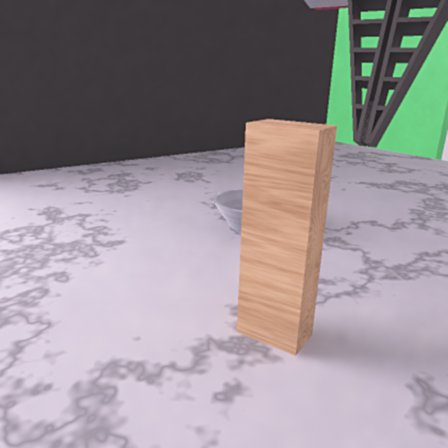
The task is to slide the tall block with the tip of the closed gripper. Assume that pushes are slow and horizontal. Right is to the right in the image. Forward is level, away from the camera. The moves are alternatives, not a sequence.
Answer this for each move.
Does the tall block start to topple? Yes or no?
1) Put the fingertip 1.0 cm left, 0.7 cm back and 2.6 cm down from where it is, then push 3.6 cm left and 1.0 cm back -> Yes
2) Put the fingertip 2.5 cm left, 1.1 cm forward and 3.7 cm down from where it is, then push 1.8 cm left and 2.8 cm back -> Yes
